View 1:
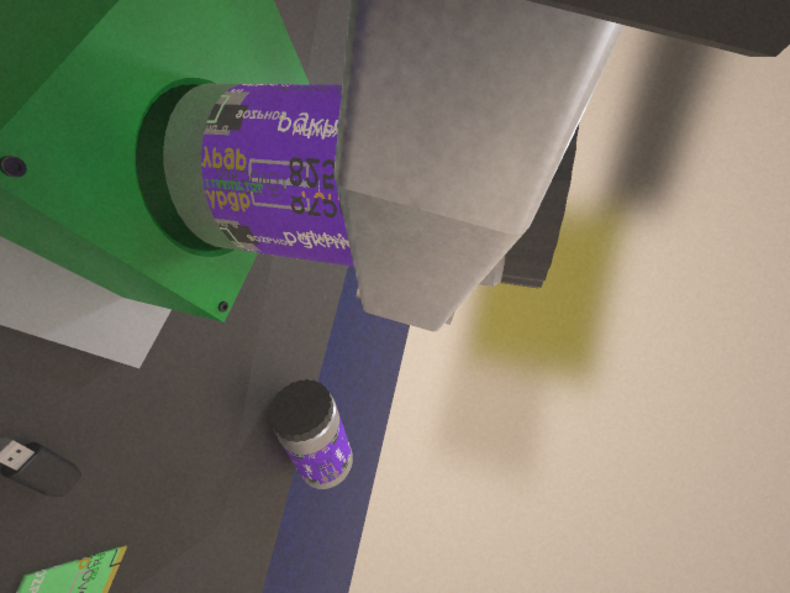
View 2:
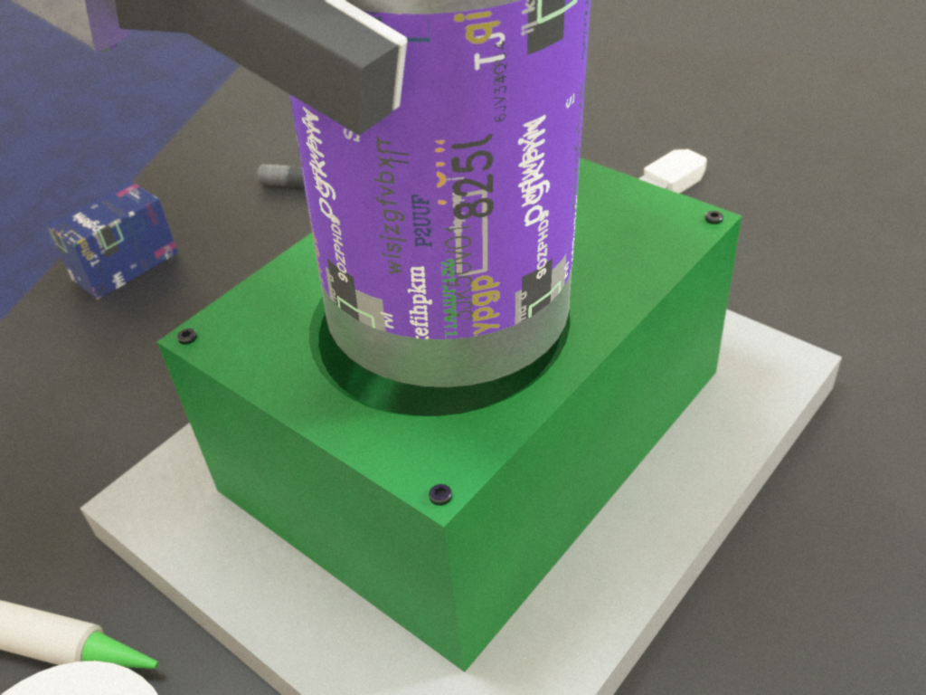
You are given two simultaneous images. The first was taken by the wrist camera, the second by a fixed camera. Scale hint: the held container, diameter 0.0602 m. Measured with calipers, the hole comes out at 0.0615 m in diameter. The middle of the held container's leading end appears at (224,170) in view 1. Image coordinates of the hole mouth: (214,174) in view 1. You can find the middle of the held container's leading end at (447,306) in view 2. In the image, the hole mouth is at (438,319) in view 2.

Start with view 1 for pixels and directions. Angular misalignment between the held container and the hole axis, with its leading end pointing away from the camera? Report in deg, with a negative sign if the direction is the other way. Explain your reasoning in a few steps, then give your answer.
If it were straight, the held container would be seen about 48° from end-on
It's seen about 50° from end-on
Its rear end leans 50 - 48 = 2° away from the camera, so its leading end points towards the camera
So: -2
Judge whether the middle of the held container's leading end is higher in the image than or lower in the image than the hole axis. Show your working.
Leading end at (224,170), hole at (214,174)
Gap along the axis ≈ 2.7 mm
Pushed straight in, it lands at (219,170)
Its miss has a component of 4.3 px up in the image
Scale that way ≈ 2.66 px/mm
Offset = 4.3 / 2.66 = 1.6 mm
So: Higher
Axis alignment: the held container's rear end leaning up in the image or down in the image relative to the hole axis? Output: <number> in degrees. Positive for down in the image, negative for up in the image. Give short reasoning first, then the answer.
Leading end at (224,170)
50 mm back along its center line: (341,180)
If it were straight, that would be at (338,182)
The difference has a component of 2.1 px up in the image
At about 2.91 px/mm, that's 2.1 / 2.91 = 0.7 mm
Its rear end leans asin(0.7 / 50) = 1° that way, so its leading end points down in the image
So: -1
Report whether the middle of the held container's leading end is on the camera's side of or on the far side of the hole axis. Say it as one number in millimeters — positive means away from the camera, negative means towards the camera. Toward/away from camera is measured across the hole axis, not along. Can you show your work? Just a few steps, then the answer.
View 1: leading end at (224,170), hole at (214,174)
View 2: leading end at (447,306), hole at (438,319)
Let g be the gap along the axis, d the offset away from view 1's camera, and s the offset downward in view 1
s ≈ -1.6 mm
In view 1 it looks 3.6 mm out along the axis: 0.72 g + 0.69 d = 3.6
In view 2 it looks 2.6 mm across the axis (right is positive): 0.99 d - 0.11 s = 2.6
Solving: g = 2.7 mm, d = 2.4 mm
So: +2.4
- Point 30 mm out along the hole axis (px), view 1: (280,181)
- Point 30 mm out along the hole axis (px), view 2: (427,222)
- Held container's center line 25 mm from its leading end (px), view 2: (443,224)
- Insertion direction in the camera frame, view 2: [0.07, 0.72, 0.69]
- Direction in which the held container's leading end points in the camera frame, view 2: [0.02, 0.73, 0.68]
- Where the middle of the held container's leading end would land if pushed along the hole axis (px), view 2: (448,314)
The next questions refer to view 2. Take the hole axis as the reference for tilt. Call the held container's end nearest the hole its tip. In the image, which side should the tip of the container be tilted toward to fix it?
Right
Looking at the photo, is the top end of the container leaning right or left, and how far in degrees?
Right, 3°
